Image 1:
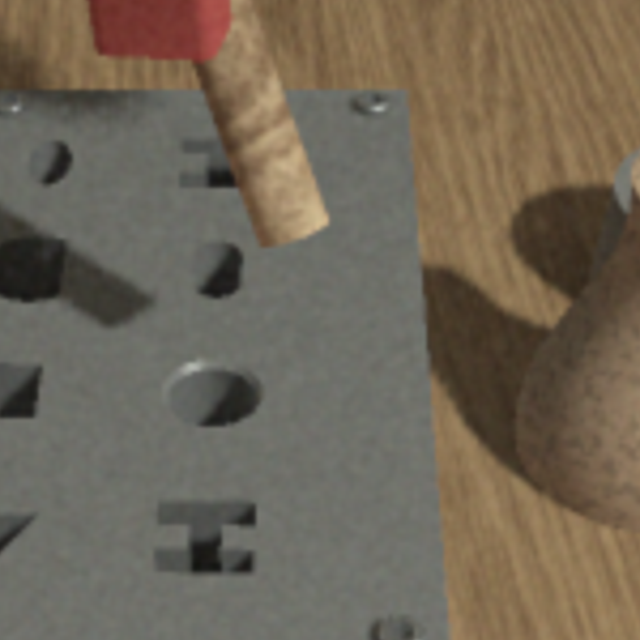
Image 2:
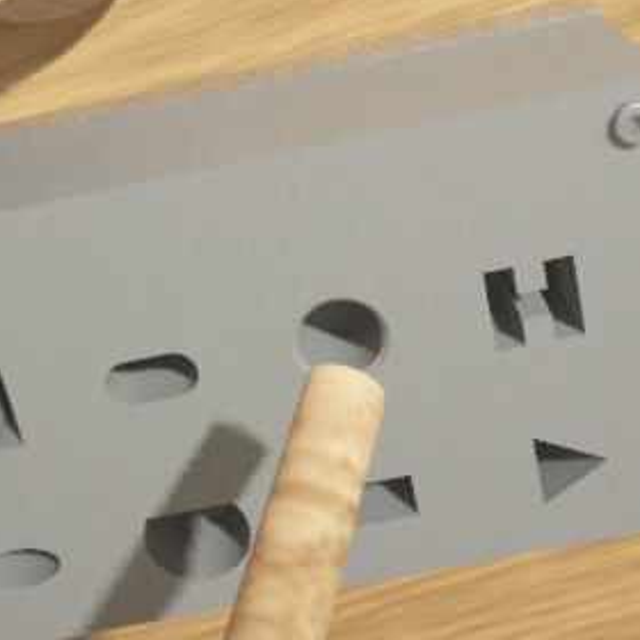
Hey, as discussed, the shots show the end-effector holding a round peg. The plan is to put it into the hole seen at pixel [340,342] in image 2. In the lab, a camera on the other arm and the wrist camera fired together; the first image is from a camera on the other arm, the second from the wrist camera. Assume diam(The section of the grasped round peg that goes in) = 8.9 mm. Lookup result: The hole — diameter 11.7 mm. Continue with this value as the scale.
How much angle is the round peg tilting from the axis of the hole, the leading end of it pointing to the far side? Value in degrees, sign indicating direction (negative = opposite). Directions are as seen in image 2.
-24
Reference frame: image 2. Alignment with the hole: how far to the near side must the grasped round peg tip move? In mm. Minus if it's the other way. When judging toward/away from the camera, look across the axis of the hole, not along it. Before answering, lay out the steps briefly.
Image 2: leading end at (345, 389), hole at (340, 342)
Image 1: leading end at (293, 232), hole at (211, 392)
Let g be the gap along the axis, d the offset away from image 2's camera, and s the offset to the right in image 2
s ≈ -0.2 mm
In image 2 it looks 5.0 mm out along the axis: 0.52 g + 0.86 d = 5.0
In image 1 it looks 19.2 mm out along the axis: 0.75 g + 0.08 d - 0.66 s = 19.2
Solving: g = 26.5 mm, d = -10.2 mm
Answer: -10.2
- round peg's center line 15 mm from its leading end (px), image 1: (251, 116)
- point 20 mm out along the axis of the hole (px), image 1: (210, 272)
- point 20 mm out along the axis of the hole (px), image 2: (353, 432)
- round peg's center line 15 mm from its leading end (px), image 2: (308, 519)
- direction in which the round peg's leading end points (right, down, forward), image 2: [0.30, -0.66, 0.69]
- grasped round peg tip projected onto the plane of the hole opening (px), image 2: (329, 275)
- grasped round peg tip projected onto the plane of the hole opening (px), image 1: (289, 396)
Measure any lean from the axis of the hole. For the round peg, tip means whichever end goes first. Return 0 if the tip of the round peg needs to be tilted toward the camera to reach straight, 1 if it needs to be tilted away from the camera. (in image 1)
1
